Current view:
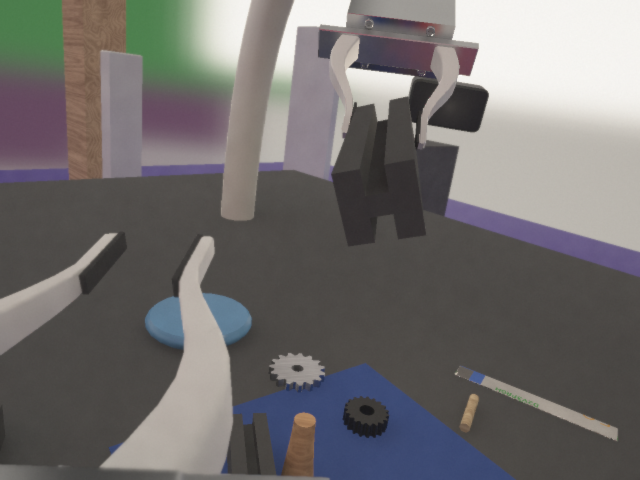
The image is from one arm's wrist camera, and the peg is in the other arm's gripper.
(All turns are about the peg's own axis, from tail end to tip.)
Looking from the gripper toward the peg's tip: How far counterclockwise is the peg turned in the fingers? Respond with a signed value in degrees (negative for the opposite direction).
-19

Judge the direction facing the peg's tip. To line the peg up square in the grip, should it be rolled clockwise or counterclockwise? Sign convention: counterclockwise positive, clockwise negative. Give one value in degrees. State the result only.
-19
